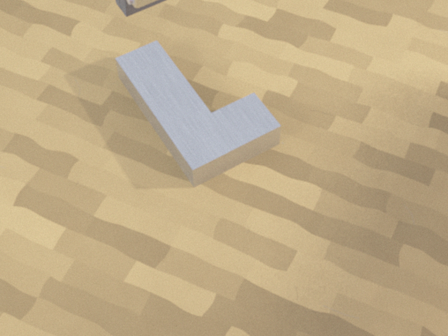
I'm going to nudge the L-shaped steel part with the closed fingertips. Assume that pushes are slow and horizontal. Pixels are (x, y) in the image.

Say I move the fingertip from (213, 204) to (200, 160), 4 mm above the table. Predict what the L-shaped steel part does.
It slides along with almost no turn.
